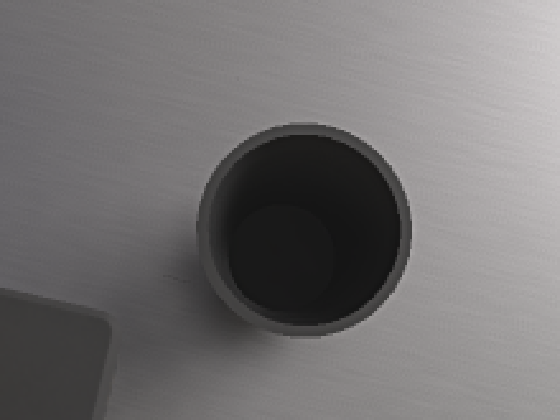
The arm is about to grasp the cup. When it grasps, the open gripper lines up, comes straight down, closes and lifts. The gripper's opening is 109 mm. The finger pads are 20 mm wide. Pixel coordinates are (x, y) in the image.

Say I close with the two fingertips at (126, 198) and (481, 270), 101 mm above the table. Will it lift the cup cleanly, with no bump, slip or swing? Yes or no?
No
